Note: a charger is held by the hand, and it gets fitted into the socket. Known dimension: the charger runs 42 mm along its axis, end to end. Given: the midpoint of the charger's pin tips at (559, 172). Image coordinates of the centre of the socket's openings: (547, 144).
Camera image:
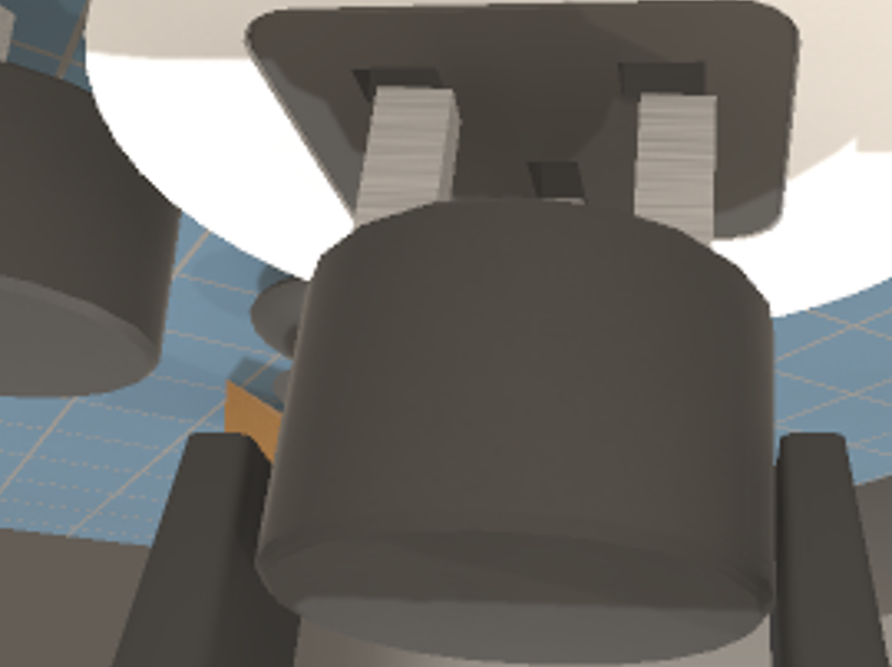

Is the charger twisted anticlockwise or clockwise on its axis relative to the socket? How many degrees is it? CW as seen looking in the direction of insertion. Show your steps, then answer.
Across its leading end, its midline runs from (407, 168) to (712, 176)
Matched to the socket, that would run from (408, 171) to (712, 173)
So it's rolled about 2° clockwise
Answer: 2° clockwise
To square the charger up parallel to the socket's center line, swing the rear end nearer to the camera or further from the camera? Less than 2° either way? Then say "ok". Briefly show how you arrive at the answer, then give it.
Leading end at (559, 172)
30 mm back along its center line: (532, 471)
If it were straight, that would be at (548, 485)
The difference has a component of 10.7 px nearer to the camera
At about 3.22 px/mm, that's 10.7 / 3.22 = 3.3 mm
Its rear end leans asin(3.3 / 30) = 6° that way, so its leading end points further from the camera
Answer: further
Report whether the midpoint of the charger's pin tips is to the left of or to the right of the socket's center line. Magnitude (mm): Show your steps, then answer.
Leading end at (559, 172), socket at (547, 144)
Gap along the axis ≈ 1.9 mm
Pushed straight in, it lands at (560, 154)
Its miss has a component of 13.3 px to the right
Scale that way ≈ 10.92 px/mm
Offset = 13.3 / 10.92 = 1.2 mm
Answer: 1.2 mm right
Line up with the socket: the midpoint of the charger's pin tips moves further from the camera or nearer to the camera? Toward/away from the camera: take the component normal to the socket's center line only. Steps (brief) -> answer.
Leading end at (559, 172), socket at (547, 144)
Gap along the axis ≈ 1.9 mm
Pushed straight in, it lands at (560, 154)
Its miss has a component of 9.7 px further from the camera
Scale that way ≈ 5.8 px/mm
Offset = 9.7 / 5.8 = 1.7 mm
Answer: nearer
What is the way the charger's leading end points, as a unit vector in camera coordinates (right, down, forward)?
[0.03, -0.91, 0.41]
